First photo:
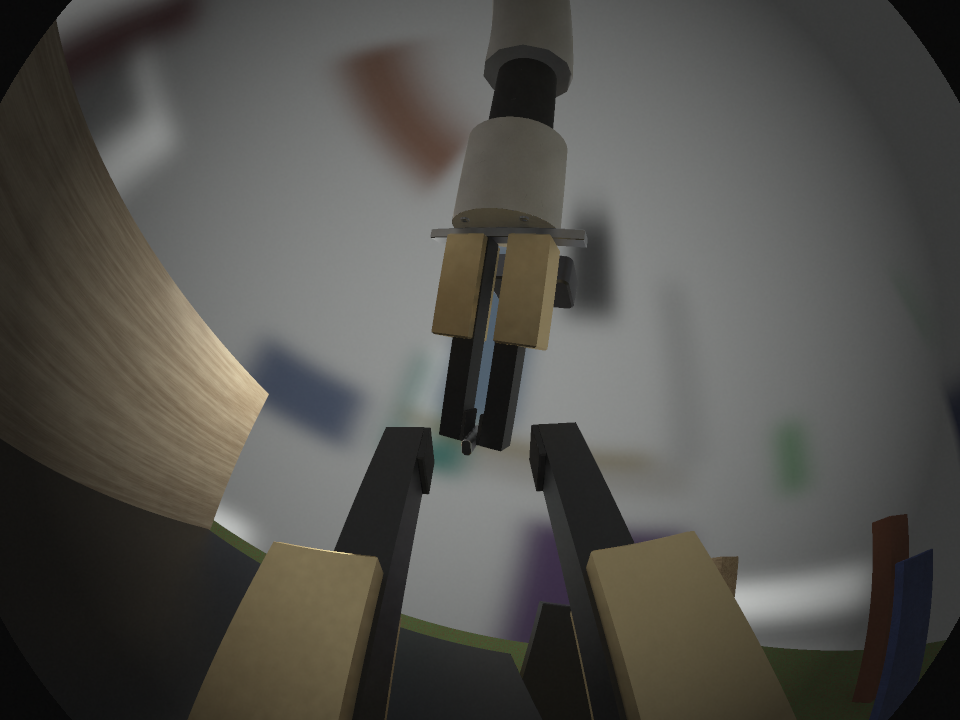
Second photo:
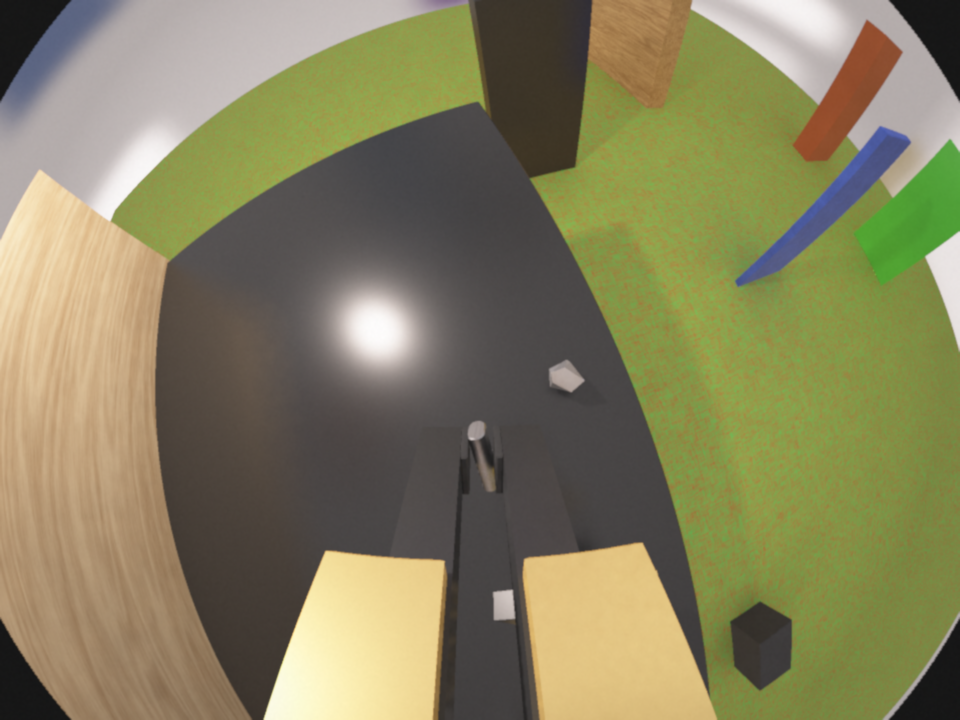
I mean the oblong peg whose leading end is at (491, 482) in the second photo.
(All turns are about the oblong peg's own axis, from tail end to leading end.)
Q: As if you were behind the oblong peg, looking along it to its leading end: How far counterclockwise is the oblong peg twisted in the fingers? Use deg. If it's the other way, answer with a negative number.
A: -7.2
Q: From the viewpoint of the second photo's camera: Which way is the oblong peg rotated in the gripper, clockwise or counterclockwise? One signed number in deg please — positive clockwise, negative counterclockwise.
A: 7.2
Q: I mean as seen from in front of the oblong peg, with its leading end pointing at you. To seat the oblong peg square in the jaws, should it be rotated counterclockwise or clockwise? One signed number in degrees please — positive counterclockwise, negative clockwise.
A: -7.2
